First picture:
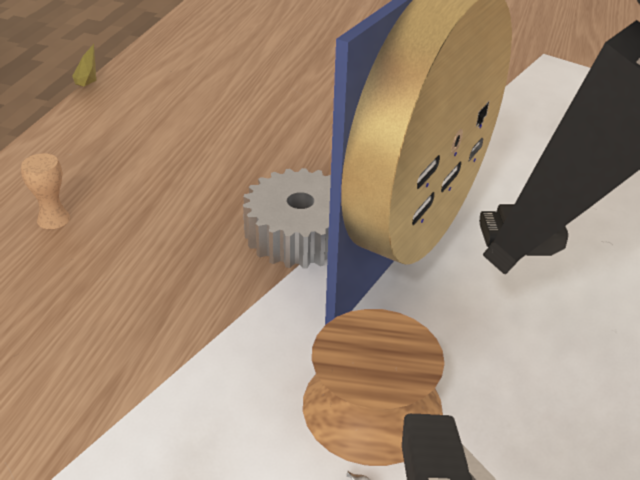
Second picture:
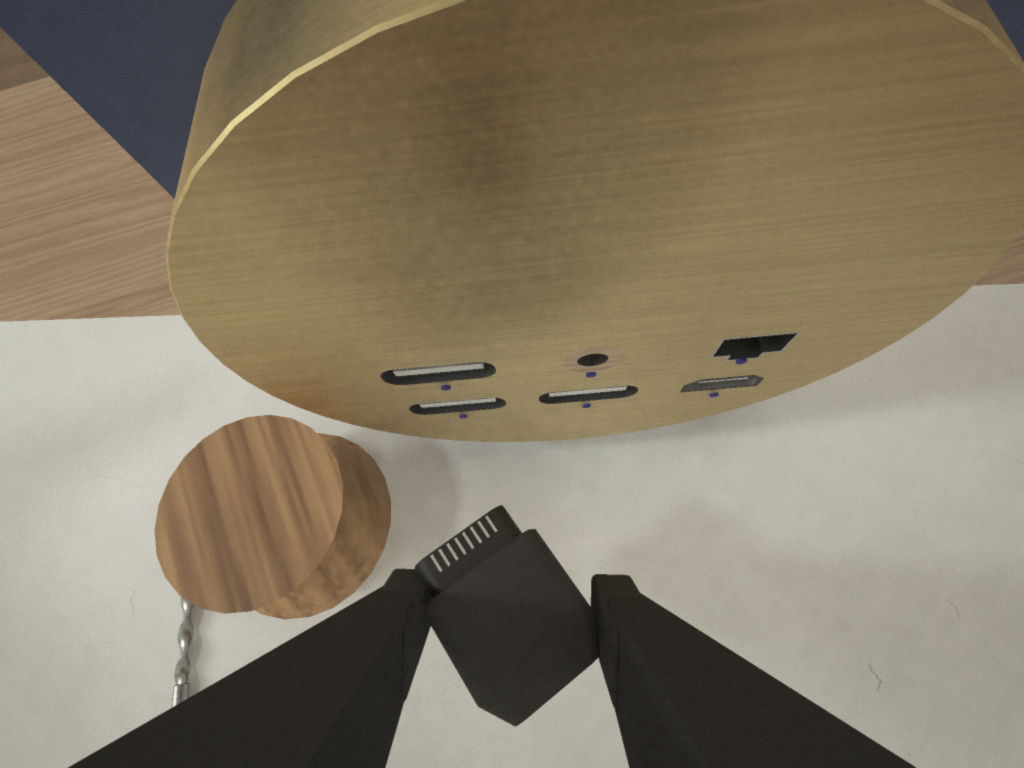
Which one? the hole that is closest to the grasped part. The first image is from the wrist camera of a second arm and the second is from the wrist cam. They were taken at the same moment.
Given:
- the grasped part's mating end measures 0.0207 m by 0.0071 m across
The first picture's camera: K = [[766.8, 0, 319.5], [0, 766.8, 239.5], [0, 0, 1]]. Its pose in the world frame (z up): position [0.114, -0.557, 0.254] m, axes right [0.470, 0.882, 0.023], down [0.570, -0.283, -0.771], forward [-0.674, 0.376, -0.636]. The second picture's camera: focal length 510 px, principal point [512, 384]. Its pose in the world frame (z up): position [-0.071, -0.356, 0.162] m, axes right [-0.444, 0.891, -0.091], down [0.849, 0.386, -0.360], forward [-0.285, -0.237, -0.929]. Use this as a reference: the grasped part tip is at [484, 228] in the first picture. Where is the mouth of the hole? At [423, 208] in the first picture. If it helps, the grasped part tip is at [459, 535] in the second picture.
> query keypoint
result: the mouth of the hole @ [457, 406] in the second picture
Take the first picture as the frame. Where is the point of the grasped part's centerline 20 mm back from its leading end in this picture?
[532, 229]

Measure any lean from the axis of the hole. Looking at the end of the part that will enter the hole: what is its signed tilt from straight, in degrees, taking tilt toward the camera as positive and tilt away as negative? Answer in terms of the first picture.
26°

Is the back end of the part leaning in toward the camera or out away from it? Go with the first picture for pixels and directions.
away

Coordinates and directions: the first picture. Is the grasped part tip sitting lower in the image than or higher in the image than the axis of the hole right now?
Higher

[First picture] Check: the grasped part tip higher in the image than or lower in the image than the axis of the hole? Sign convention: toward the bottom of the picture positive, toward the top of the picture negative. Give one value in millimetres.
-1

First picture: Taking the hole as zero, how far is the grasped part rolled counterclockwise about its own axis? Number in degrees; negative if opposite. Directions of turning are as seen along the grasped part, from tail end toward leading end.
-6

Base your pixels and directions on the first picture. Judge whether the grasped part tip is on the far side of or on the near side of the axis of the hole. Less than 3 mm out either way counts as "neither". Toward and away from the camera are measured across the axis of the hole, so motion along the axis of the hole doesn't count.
neither

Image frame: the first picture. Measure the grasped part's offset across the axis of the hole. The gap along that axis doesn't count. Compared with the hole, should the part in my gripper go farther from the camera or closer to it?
It should go farther from the camera.

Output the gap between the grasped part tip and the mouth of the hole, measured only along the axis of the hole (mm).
27

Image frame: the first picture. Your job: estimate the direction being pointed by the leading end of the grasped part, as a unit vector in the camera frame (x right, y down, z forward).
[-1.00, -0.02, -0.02]

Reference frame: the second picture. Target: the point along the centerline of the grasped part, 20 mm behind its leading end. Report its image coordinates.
[518, 627]

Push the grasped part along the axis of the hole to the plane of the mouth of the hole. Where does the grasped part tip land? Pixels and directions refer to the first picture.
[423, 206]

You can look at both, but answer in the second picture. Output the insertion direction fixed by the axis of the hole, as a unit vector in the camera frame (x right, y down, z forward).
[-0.06, -0.93, 0.37]

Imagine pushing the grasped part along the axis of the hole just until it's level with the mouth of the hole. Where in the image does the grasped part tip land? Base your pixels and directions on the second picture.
[456, 404]

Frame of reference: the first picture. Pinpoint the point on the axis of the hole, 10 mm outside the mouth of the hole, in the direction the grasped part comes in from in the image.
[445, 216]

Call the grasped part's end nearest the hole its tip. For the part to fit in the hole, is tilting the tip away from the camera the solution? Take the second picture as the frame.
No

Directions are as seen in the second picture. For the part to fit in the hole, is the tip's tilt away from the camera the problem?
Yes
